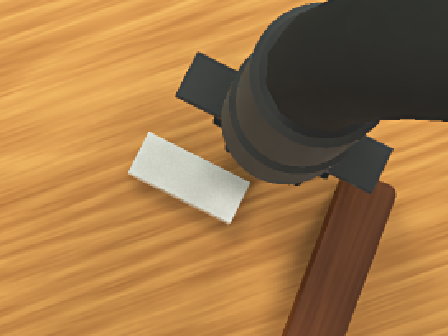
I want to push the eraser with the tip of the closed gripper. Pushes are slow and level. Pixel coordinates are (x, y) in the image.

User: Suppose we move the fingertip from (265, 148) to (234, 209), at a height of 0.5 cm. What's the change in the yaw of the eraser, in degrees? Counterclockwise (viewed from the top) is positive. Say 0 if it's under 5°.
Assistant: -39
